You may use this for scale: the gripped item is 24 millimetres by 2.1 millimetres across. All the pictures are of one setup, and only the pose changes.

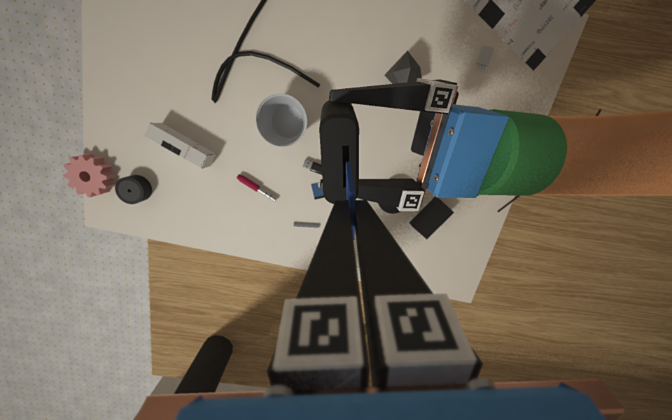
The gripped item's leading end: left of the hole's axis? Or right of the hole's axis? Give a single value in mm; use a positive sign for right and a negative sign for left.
0.0

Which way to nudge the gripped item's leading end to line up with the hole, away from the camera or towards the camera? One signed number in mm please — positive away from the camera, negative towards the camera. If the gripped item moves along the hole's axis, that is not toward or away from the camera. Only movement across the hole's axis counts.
0.0

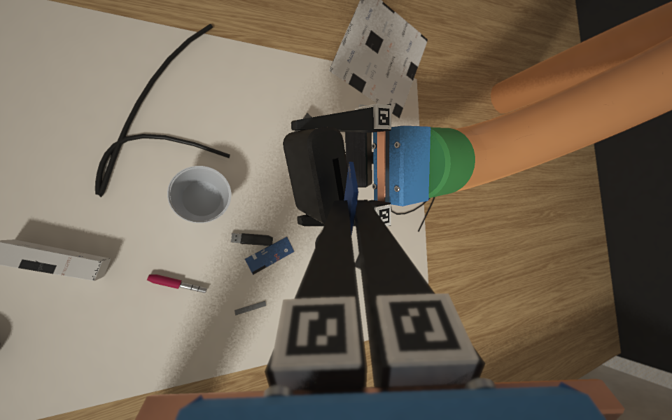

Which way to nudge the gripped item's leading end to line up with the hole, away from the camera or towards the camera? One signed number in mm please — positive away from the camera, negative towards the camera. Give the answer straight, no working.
2.0

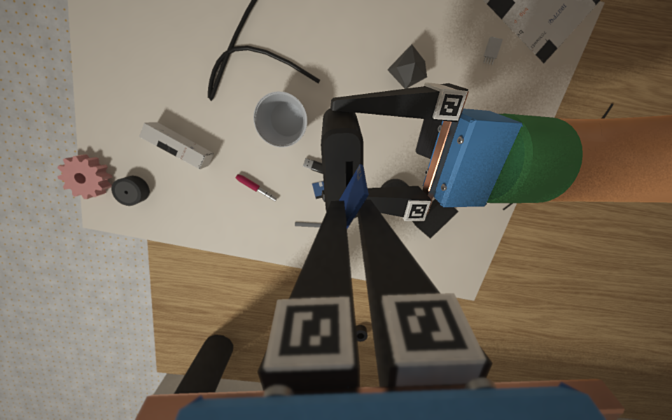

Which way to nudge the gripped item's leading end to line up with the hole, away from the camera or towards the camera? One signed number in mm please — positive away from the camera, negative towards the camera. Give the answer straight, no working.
3.7

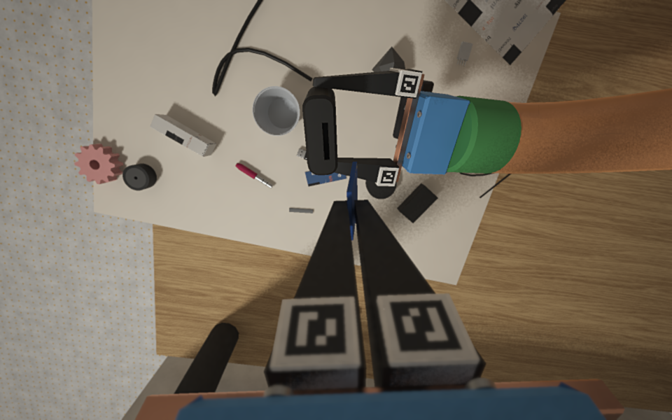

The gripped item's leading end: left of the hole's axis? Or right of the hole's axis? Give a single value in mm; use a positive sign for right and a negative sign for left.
15.6

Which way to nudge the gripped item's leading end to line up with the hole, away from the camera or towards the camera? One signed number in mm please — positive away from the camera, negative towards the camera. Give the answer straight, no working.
-4.1

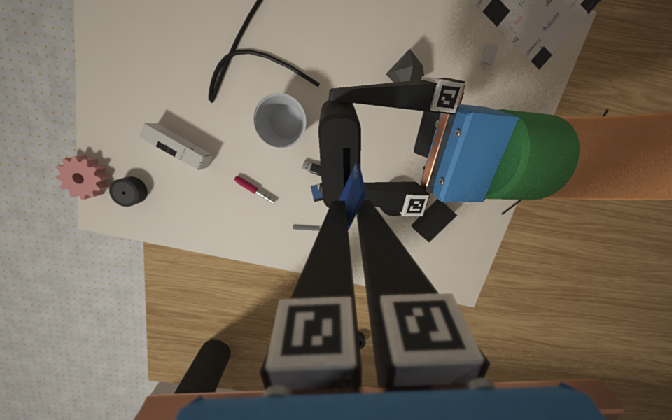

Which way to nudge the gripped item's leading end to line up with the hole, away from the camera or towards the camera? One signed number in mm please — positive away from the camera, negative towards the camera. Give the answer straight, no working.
-2.2

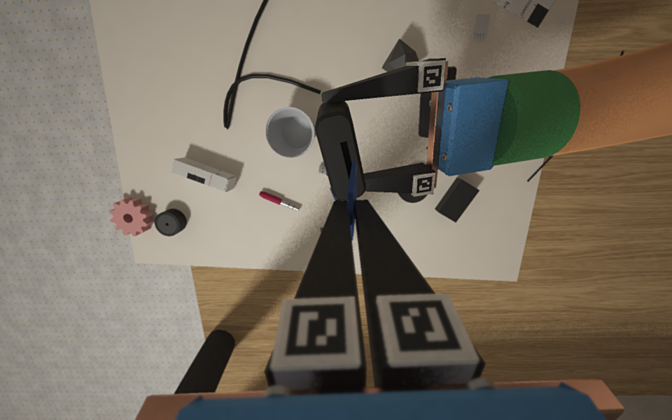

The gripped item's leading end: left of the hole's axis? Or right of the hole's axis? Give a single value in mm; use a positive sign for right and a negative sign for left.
1.7

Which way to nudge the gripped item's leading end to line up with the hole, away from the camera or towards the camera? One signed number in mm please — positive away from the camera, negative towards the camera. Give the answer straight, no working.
-1.2

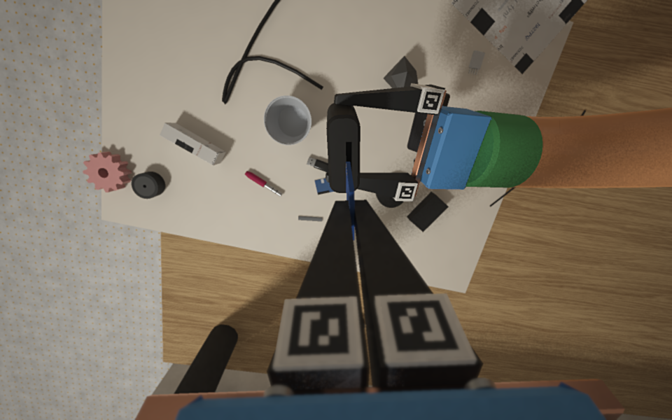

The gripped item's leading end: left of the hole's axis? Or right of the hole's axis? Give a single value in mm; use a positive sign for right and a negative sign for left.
-2.4

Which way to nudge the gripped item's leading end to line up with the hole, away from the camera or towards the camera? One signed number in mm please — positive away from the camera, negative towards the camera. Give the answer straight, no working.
7.1

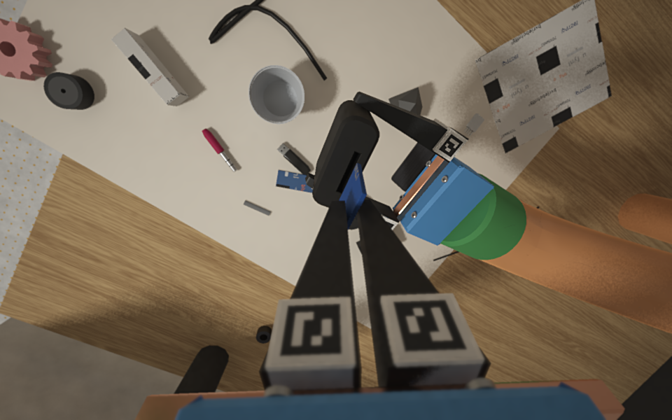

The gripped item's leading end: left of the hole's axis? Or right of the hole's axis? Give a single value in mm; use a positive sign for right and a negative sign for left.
-0.2

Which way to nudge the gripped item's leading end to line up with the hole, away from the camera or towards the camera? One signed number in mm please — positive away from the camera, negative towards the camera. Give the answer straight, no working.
-0.4
